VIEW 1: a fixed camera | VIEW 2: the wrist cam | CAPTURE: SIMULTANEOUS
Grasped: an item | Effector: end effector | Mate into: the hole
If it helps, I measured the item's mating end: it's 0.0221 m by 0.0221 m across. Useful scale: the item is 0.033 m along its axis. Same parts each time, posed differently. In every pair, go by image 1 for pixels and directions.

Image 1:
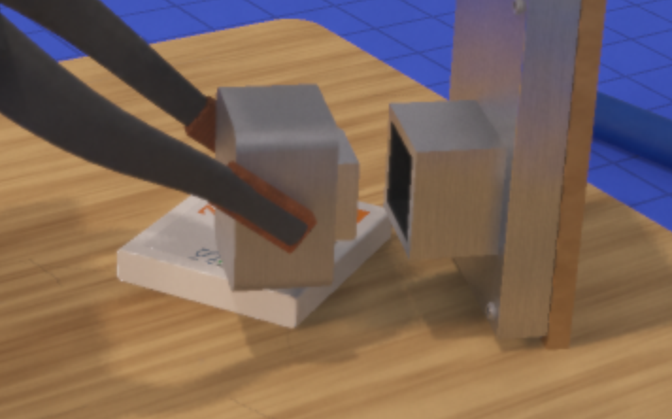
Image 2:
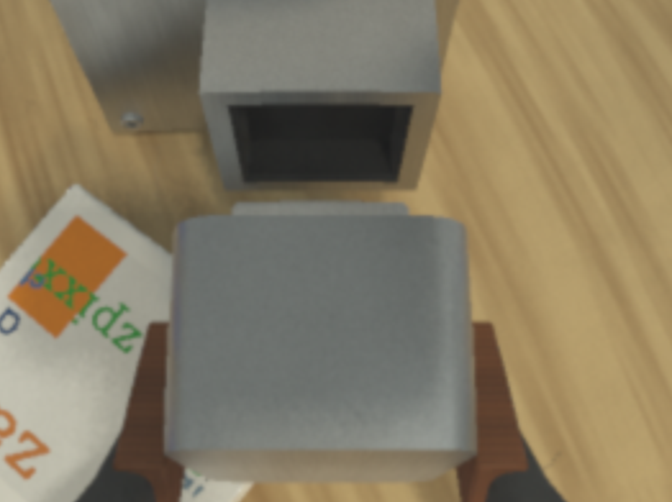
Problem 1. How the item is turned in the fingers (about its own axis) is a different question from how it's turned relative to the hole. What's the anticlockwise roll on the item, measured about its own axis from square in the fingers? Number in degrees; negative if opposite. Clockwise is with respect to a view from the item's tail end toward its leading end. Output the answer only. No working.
0
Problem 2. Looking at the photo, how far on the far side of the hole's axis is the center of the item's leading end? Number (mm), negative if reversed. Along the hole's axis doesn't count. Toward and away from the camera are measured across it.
0

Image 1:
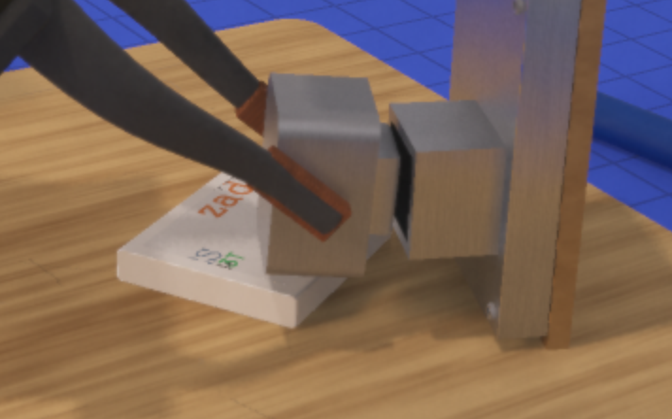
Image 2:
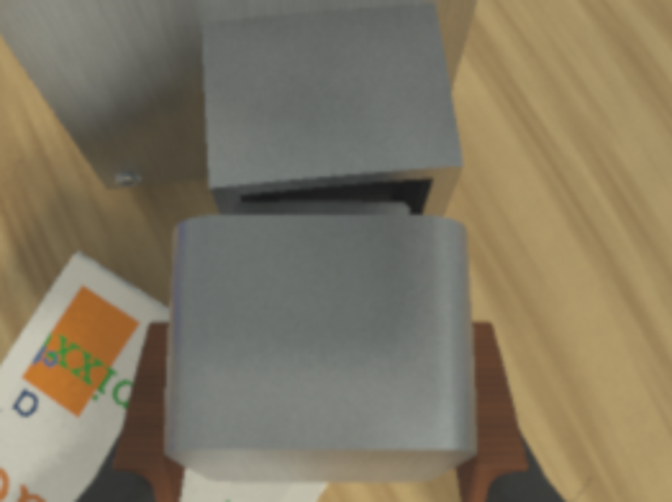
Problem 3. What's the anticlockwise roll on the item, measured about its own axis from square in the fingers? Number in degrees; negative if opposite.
0
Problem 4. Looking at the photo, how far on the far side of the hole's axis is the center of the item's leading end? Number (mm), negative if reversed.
+2

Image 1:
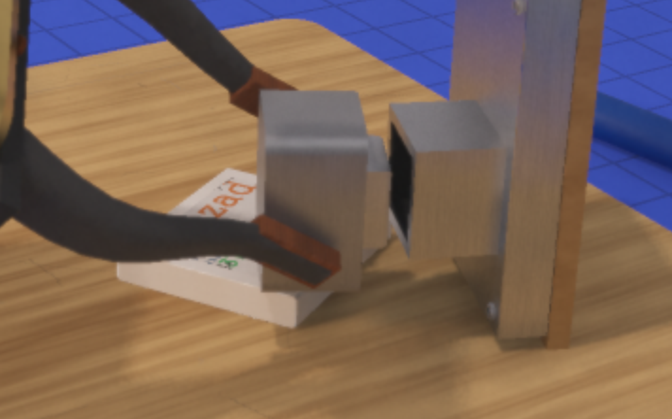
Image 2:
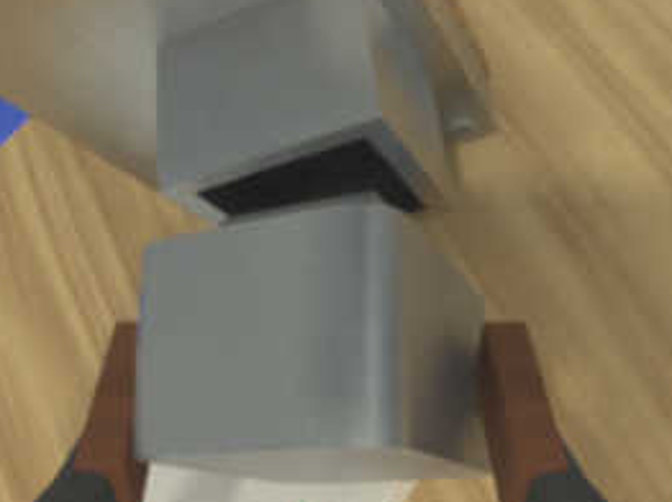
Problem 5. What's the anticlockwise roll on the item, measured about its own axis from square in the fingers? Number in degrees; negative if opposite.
+25
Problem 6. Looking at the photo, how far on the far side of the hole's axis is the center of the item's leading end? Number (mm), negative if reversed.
+1
